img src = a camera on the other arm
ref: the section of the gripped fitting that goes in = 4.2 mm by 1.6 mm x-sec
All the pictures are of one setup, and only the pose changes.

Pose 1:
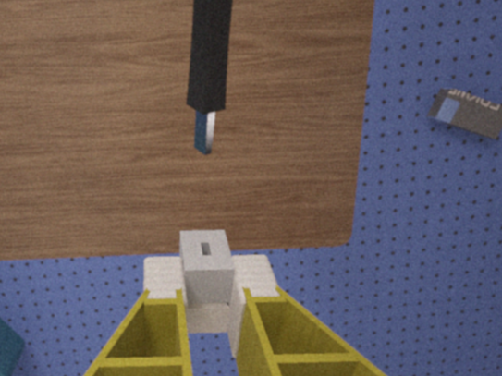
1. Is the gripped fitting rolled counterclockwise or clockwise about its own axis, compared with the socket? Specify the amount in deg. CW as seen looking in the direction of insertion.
counterclockwise, 29 deg

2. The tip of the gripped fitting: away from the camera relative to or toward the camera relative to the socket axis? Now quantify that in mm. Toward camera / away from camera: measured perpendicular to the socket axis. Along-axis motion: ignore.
away, 2 mm
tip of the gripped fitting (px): (202, 150)

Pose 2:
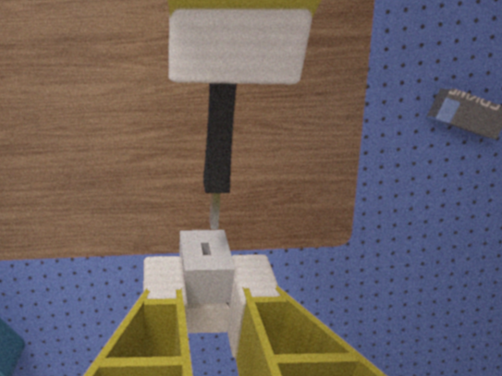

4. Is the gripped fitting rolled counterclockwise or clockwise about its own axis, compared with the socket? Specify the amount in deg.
clockwise, 2 deg
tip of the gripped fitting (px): (213, 225)

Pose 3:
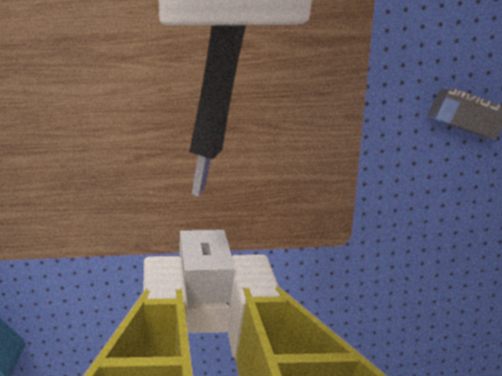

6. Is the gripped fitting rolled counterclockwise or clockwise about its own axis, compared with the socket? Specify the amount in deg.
clockwise, 30 deg
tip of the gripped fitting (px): (198, 191)

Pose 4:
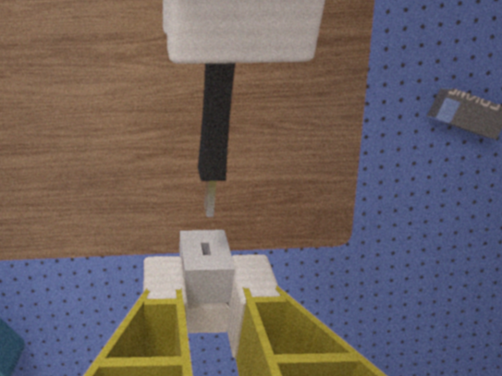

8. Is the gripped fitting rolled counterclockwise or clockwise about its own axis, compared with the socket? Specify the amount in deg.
0 deg

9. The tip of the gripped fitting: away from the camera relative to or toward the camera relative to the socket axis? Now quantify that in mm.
0 mm
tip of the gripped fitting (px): (208, 211)

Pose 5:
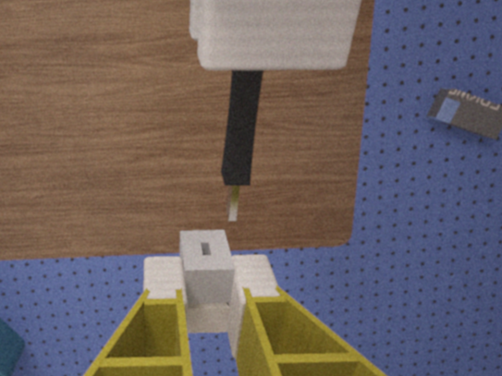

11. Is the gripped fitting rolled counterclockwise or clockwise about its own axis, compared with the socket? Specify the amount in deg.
clockwise, 2 deg
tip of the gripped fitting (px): (230, 215)
